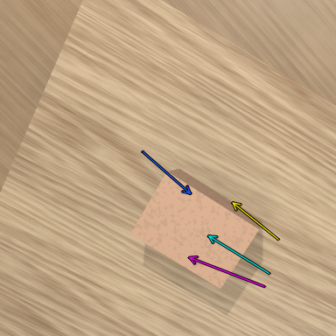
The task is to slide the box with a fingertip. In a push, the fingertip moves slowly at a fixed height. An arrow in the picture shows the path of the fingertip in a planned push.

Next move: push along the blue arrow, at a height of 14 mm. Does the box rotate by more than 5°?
Yes
